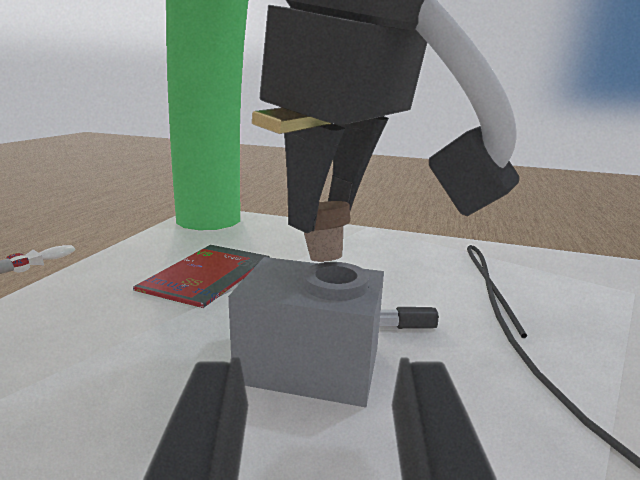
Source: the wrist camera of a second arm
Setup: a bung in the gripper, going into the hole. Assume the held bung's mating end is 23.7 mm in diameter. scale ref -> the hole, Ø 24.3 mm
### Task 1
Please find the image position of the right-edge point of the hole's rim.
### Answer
(357, 275)

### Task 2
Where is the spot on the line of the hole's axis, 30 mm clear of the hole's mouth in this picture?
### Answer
(338, 224)

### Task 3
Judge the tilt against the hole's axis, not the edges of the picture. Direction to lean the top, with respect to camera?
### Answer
Toward the camera.

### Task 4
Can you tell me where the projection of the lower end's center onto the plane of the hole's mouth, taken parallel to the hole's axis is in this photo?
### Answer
(326, 263)

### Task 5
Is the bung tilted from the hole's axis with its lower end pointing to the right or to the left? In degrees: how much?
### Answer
8.1 degrees right

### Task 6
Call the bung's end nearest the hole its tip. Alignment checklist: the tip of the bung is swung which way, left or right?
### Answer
right

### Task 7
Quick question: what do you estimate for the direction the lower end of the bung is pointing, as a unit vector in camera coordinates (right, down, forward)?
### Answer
[0.10, 0.97, 0.21]

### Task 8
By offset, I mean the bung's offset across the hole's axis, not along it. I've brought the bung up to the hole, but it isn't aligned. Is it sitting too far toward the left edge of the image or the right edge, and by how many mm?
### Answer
The left edge, 6 mm

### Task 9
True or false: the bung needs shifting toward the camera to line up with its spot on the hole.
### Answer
True

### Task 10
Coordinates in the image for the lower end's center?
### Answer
(326, 257)
